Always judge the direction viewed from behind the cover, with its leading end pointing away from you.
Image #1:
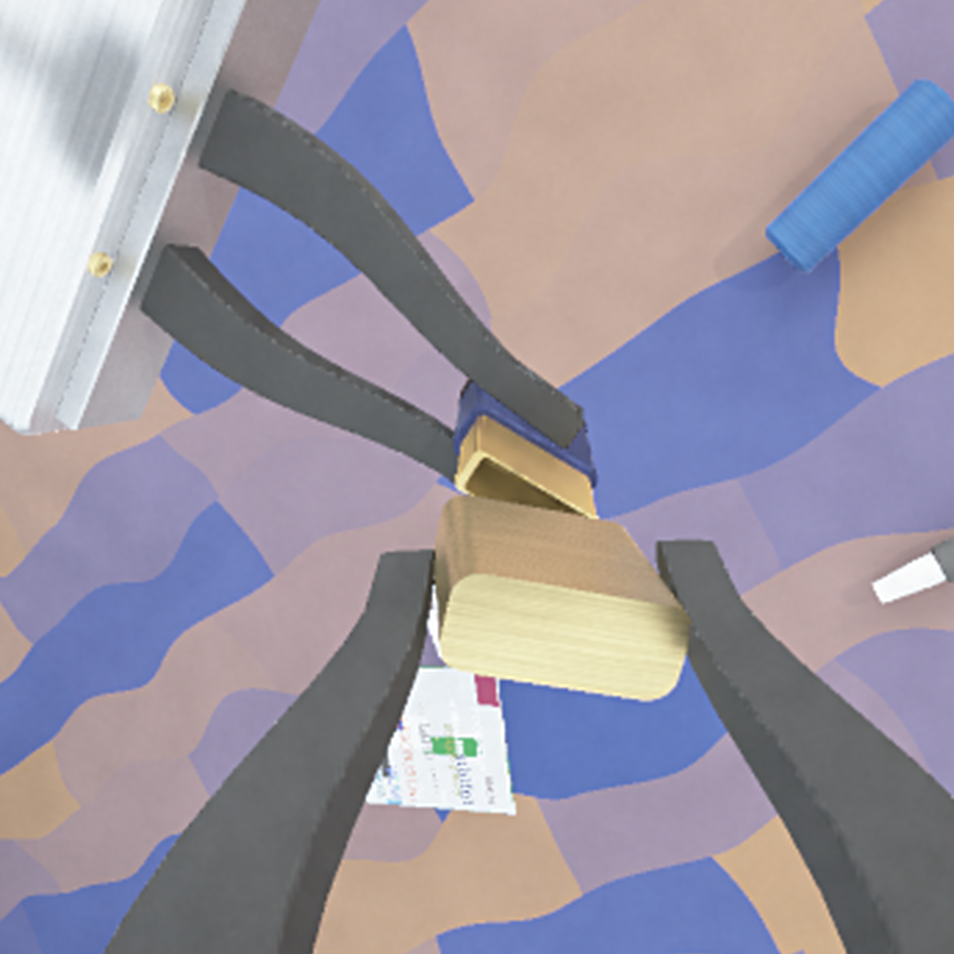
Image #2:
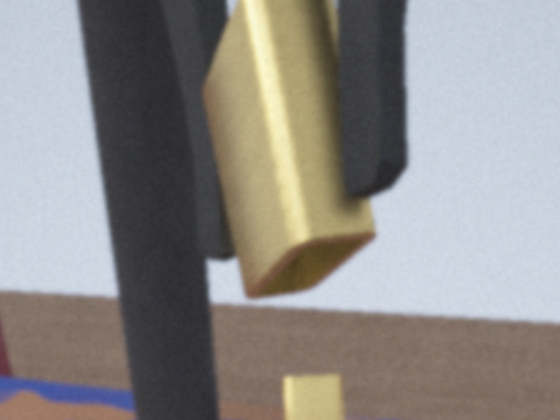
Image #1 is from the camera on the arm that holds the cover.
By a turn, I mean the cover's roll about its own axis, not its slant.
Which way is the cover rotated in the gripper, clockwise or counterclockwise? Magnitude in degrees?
15.2° clockwise
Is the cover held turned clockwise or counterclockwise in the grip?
clockwise
